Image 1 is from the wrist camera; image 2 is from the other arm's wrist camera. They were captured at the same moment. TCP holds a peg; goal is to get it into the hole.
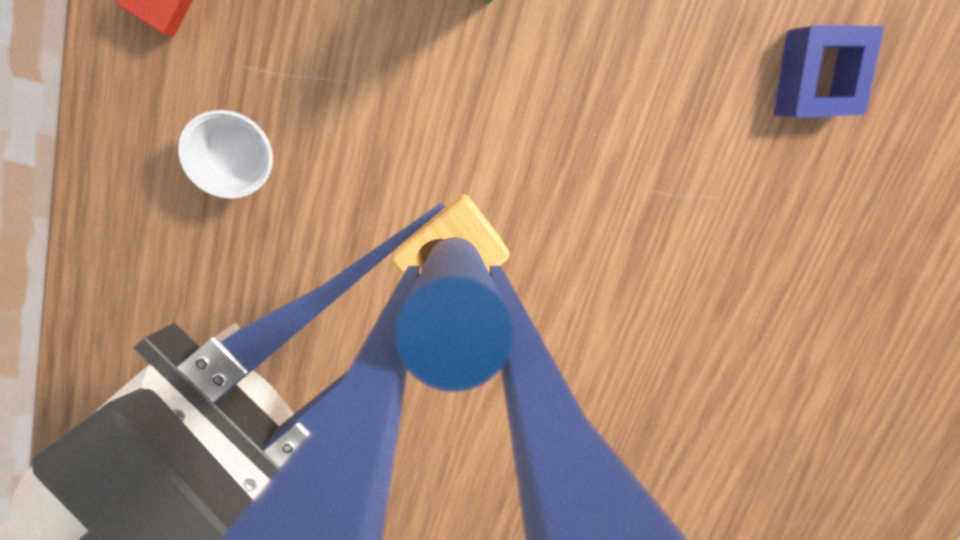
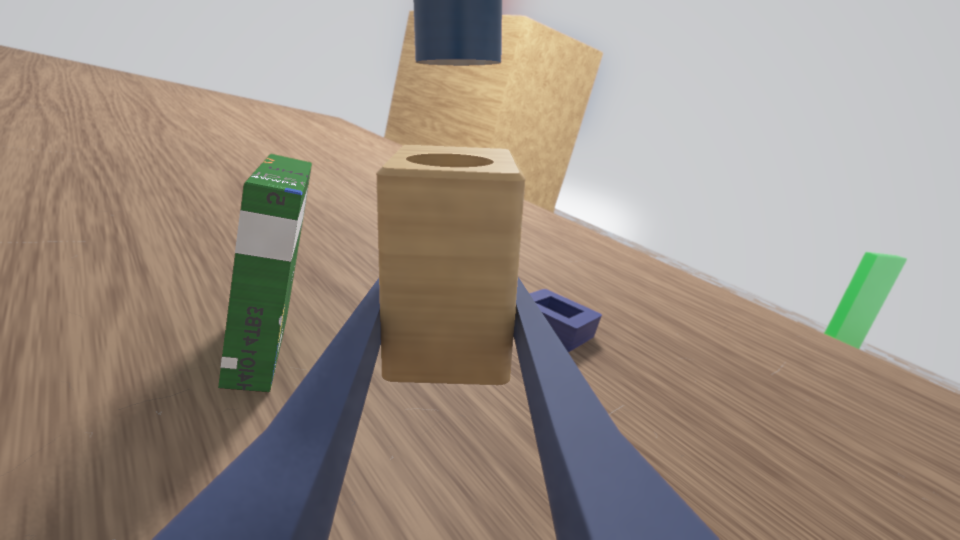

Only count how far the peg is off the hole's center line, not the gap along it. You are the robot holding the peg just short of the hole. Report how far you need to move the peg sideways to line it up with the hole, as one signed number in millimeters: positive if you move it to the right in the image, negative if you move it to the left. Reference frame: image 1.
-4.7 mm
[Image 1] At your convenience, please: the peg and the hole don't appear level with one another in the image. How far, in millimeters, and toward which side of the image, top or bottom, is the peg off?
Toward the top, 2.6 mm
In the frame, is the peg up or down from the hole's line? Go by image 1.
It's up from the line in the frame.
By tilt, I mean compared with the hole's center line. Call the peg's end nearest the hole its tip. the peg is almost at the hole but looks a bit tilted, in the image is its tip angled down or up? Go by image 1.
its tip is angled down.
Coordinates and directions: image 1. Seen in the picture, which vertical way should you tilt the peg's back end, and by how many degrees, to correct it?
Down, 3°
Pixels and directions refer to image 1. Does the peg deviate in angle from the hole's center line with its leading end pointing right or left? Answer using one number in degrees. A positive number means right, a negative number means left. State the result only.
-1
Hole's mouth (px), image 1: (440, 263)
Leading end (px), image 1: (454, 263)
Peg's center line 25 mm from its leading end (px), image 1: (454, 275)
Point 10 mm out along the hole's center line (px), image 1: (438, 268)
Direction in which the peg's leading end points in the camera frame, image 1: [-0.05, -0.13, 0.99]
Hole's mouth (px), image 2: (450, 159)
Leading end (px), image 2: (458, 62)
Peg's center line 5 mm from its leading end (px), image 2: (458, 31)
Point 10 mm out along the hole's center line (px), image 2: (451, 99)
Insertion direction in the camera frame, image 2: [-0.04, 0.93, 0.35]
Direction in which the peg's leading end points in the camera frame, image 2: [0.00, 0.95, 0.31]
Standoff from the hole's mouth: 15.8 mm
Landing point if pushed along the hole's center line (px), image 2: (456, 155)
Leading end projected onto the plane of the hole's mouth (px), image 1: (455, 254)
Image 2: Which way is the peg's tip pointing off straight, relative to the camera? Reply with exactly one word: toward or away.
toward
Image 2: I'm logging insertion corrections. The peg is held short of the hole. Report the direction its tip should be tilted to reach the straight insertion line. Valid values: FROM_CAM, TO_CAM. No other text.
FROM_CAM
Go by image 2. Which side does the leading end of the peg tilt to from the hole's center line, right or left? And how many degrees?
2 degrees right
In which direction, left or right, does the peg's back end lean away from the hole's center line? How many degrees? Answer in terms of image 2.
2 degrees left
